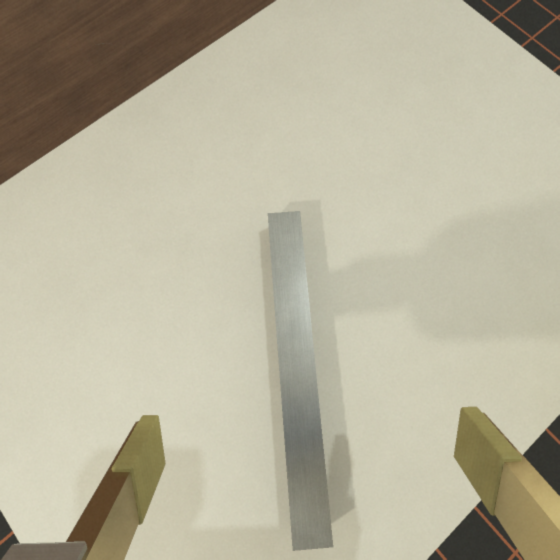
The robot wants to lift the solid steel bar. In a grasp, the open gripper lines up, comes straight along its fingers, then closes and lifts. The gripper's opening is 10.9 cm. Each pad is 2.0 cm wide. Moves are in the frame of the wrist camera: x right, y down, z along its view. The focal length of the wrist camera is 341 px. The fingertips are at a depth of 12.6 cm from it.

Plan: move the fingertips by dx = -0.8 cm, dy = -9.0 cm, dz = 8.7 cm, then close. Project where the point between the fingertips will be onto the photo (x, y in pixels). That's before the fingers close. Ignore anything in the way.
[285, 228]

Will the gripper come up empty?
Yes.

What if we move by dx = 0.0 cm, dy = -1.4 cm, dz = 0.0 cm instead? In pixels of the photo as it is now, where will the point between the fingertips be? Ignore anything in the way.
[309, 397]

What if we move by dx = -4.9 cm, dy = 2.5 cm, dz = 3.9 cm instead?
[202, 450]

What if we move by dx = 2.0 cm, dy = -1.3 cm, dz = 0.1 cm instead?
[363, 398]

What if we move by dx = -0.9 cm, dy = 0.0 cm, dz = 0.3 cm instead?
[285, 432]

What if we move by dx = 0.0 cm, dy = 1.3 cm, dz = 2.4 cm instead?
[305, 441]

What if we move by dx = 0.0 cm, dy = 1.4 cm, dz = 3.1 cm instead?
[303, 436]

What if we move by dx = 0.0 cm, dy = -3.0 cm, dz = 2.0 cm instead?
[305, 345]

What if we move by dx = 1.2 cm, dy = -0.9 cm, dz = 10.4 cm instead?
[314, 352]
